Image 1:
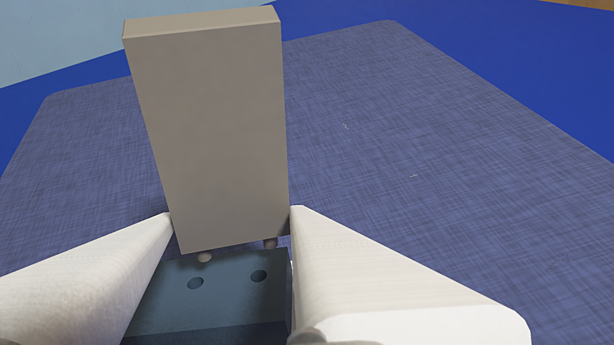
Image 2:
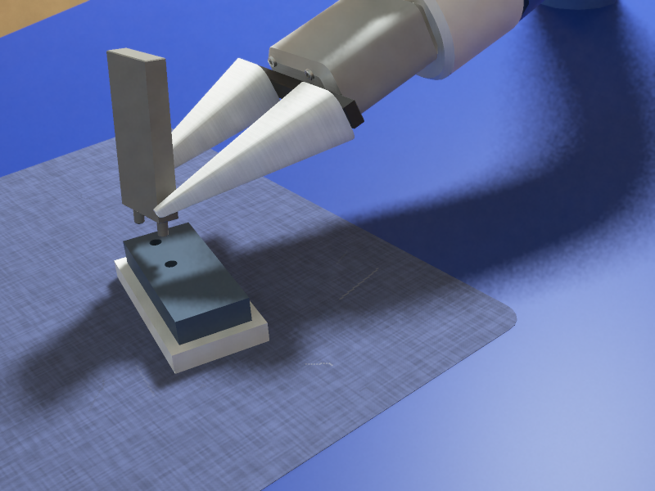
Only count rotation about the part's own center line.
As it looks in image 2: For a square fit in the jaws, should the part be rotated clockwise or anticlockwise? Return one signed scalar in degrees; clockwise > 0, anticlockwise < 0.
+10
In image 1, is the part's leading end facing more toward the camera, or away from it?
away
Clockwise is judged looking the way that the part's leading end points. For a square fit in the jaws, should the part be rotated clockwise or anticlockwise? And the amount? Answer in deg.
10 degrees clockwise
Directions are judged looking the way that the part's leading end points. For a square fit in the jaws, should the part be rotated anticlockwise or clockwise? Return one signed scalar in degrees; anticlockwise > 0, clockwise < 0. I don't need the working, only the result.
-10
